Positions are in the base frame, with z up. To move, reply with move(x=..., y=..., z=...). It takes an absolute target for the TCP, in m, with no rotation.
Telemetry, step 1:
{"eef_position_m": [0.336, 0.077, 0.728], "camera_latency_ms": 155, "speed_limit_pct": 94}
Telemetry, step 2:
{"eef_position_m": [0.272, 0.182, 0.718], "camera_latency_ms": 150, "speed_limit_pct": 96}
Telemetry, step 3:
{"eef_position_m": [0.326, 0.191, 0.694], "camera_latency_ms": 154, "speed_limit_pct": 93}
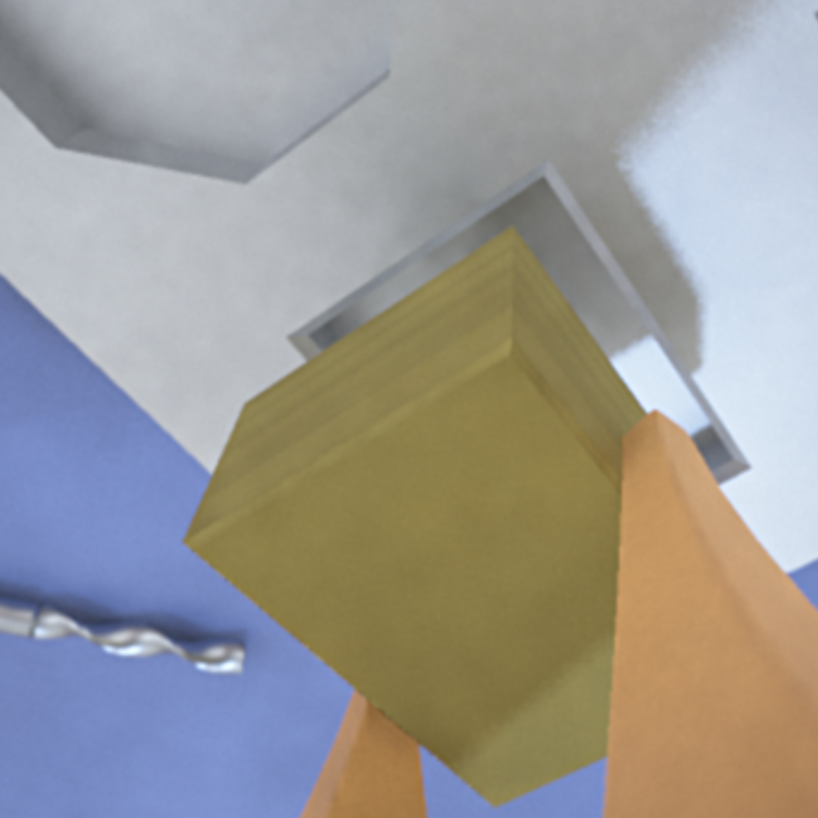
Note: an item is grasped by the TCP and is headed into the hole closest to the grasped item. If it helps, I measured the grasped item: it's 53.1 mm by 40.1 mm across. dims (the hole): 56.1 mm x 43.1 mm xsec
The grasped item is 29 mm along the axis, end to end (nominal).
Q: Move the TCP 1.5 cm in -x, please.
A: move(x=0.311, y=0.191, z=0.694)

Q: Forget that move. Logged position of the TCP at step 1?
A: [0.336, 0.077, 0.728]

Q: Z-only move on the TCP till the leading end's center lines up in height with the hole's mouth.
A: move(x=0.326, y=0.191, z=0.668)
